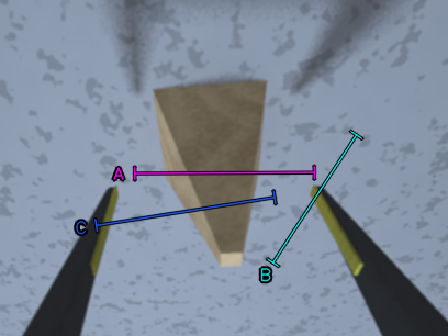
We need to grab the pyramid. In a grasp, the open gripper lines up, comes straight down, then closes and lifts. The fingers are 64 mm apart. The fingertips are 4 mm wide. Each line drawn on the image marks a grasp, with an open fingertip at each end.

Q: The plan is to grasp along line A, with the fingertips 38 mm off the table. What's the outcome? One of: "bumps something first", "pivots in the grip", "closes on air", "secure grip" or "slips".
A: secure grip
